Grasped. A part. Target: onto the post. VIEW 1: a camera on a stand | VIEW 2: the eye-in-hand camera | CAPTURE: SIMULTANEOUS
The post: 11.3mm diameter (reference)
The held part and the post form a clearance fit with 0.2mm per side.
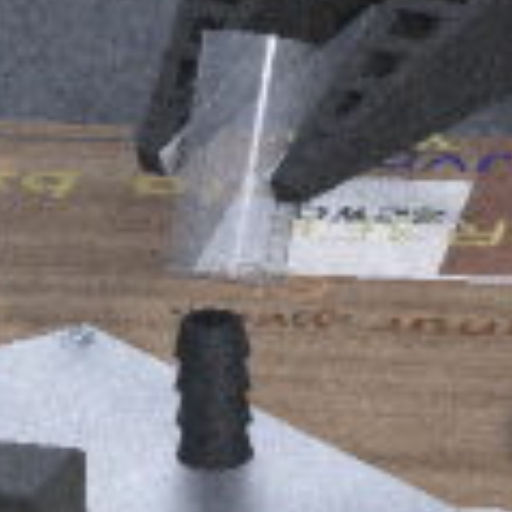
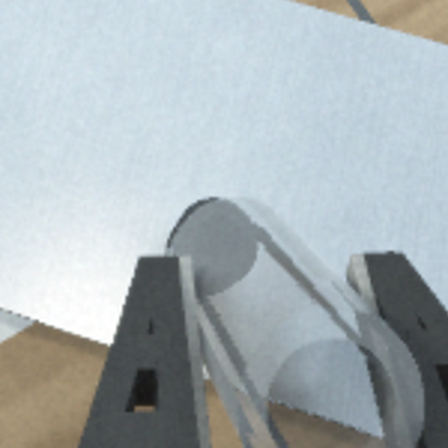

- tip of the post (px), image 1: (211, 319)
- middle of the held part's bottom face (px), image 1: (223, 280)
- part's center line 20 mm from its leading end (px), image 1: (246, 143)
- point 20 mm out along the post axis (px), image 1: (208, 186)
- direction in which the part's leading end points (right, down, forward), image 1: [-0.16, 0.99, -0.05]
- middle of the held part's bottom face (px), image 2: (233, 266)
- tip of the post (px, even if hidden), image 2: (220, 236)
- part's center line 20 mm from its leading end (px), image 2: (281, 334)
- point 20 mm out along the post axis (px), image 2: (243, 214)
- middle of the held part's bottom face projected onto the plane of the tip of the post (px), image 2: (229, 270)
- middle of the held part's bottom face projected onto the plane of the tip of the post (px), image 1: (224, 310)
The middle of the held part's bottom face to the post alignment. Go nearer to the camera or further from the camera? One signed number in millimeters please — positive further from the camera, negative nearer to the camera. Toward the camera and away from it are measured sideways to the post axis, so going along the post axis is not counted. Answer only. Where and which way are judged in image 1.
-4
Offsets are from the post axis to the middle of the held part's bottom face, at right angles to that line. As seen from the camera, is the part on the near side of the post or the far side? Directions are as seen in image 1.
far
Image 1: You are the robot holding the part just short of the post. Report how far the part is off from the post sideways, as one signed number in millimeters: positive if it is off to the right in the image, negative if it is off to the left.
+2 mm
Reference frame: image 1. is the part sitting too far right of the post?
yes
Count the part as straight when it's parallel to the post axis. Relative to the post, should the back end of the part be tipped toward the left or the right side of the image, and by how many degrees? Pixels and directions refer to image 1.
Toward the left side, 10.7 degrees
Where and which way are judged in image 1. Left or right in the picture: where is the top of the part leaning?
Right
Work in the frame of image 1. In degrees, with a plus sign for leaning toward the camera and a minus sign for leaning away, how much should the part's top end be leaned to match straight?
+22.4°
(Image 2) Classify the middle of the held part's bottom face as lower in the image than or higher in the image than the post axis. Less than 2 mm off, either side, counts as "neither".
lower
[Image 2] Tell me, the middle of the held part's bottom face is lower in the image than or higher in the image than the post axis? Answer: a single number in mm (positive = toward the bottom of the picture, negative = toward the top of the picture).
4
